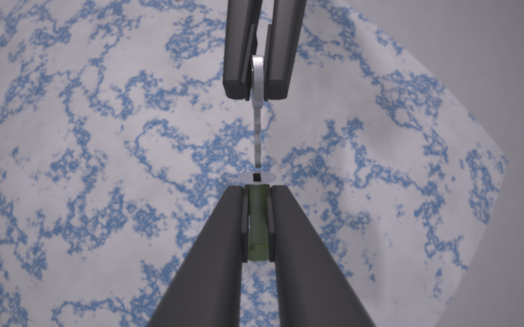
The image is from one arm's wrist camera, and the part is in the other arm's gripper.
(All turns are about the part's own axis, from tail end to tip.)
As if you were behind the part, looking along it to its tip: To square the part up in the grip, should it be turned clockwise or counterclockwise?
Clockwise
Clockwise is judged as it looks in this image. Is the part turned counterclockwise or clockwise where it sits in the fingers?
Counterclockwise
